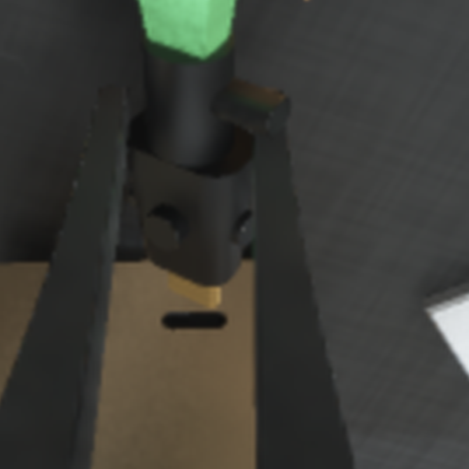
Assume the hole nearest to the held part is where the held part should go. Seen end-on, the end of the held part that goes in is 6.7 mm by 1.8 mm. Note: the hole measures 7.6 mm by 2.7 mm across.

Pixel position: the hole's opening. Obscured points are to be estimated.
[194, 320]

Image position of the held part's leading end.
[193, 294]

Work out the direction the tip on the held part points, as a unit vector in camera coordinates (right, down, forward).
[0.03, 0.81, 0.58]

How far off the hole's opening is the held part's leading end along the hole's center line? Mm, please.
6.0 mm

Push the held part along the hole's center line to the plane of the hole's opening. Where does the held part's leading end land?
[194, 329]

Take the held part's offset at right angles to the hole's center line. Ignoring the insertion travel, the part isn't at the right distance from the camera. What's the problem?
It's too close to the camera.

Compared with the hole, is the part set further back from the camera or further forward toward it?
Further forward

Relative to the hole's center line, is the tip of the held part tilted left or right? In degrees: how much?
0°

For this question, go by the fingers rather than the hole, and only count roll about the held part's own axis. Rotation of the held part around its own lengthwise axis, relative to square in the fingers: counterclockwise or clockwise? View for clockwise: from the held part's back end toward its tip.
Clockwise

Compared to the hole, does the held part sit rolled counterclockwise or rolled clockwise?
Clockwise

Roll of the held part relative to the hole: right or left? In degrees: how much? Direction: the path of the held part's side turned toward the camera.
Left, 33°

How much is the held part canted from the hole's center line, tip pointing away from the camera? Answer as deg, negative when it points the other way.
0

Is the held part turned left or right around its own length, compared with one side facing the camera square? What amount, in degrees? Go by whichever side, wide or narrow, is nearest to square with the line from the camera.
Left, 34°
